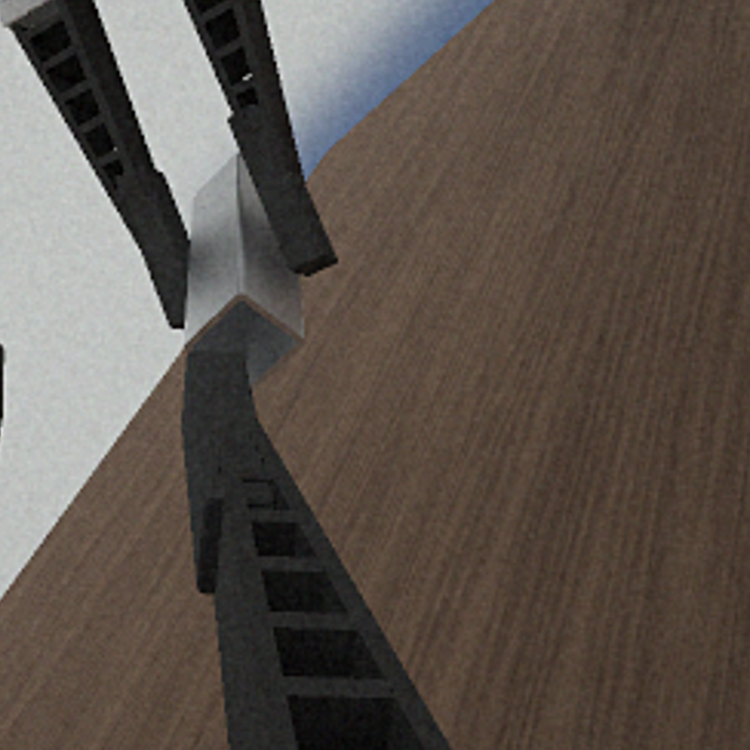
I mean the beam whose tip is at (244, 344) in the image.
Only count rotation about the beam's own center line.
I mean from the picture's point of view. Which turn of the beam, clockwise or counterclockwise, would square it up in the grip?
Clockwise
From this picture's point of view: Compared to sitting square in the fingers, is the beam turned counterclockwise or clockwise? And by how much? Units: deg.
Counterclockwise, 19°
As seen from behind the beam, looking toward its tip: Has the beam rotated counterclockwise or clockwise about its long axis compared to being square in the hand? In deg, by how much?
Clockwise, 19°
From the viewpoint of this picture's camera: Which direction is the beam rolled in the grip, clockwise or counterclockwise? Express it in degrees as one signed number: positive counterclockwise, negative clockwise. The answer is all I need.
19
